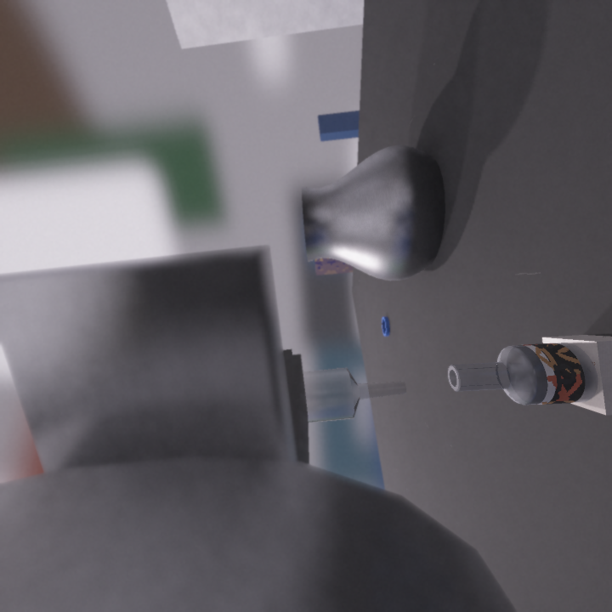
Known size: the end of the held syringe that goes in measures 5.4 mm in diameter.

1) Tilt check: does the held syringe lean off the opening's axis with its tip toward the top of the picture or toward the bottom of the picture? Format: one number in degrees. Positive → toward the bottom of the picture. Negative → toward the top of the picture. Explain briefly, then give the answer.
Tip at (404,387)
30 mm back along its center line: (320,395)
If it were straight, that would be at (319,391)
The difference has a component of 3.6 px toward the bottom of the picture
At about 2.91 px/mm, that's 3.6 / 2.91 = 1.2 mm
Its back end leans asin(1.2 / 30) = 2° that way, so its tip points toward the top of the picture
Answer: -2
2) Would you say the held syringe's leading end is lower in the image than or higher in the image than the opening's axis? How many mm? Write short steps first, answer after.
Tip at (404,387), opening at (453,378)
Gap along the axis ≈ 19.3 mm
Pushed straight in, it lands at (460,384)
Its miss has a component of 6.6 px toward the bottom of the picture
Scale that way ≈ 2.92 px/mm
Offset = 6.6 / 2.92 = 2.3 mm
Answer: lower, 2.3 mm
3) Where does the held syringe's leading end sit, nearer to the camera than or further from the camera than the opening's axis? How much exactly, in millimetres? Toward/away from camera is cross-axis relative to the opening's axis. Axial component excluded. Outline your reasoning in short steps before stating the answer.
Tip at (404,387), opening at (453,378)
Gap along the axis ≈ 19.3 mm
Pushed straight in, it lands at (460,384)
Its miss has a component of 6.0 px nearer to the camera
Scale that way ≈ 1.18 px/mm
Offset = 6.0 / 1.18 = 5.1 mm
Answer: nearer, 5.1 mm
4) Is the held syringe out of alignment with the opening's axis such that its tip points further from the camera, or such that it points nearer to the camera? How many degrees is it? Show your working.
If it were straight, the held syringe would be seen about 76° from end-on
It's seen about 74° from end-on
Its back end leans 76 - 74 = 2° nearer to the camera, so its tip points further from the camera
Answer: further, 2 deg
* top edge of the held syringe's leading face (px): (403,381)
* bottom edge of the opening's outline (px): (454,386)
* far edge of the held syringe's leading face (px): (402,387)
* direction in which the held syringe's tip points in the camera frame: [0.99, -0.10, -0.02]
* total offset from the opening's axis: 5.6 mm
